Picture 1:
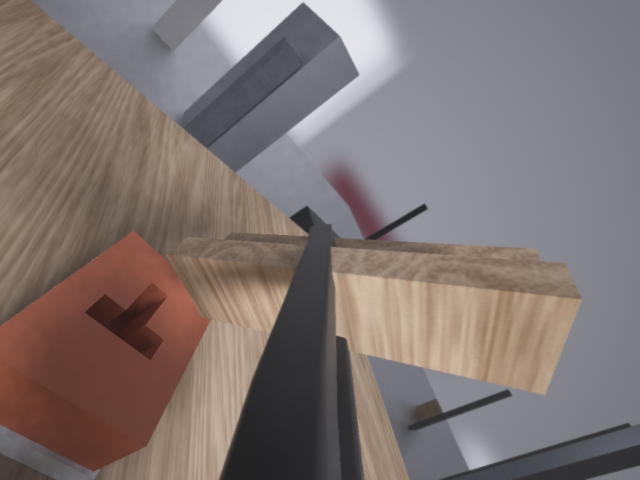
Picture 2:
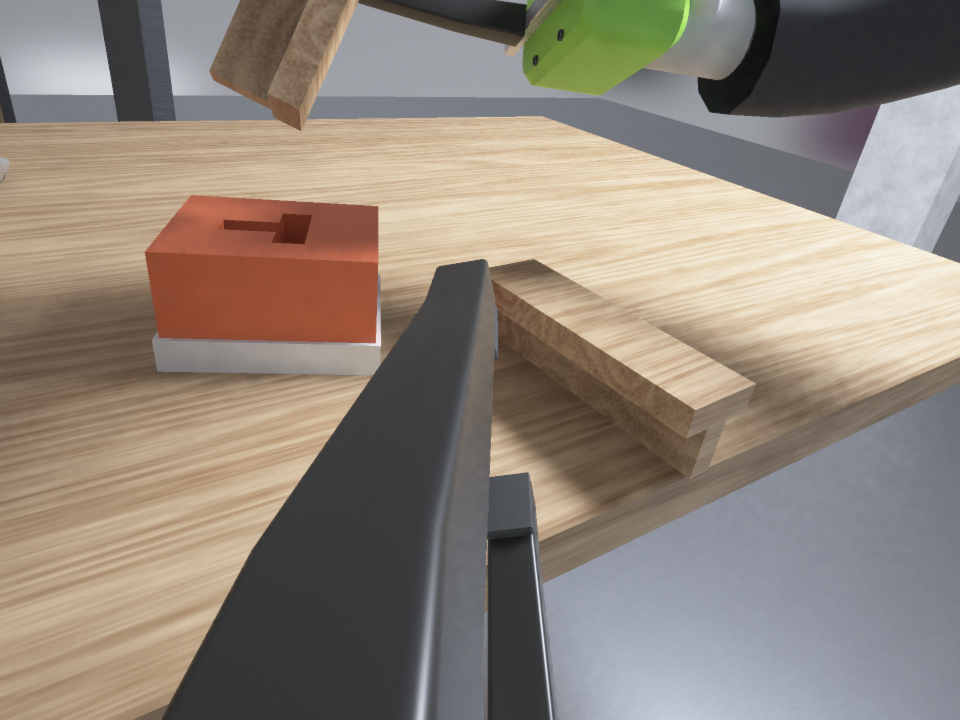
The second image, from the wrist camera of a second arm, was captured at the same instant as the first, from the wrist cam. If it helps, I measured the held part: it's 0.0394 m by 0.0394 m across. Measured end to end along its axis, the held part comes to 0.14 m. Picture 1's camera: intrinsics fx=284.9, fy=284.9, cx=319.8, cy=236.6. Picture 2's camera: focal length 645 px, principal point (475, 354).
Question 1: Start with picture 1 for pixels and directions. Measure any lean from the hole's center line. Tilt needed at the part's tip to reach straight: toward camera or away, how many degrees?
Toward, 18°
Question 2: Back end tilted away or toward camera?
toward
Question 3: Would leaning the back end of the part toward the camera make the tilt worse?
Yes
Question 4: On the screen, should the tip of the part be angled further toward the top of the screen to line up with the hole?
No
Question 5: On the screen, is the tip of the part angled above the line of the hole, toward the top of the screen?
Yes
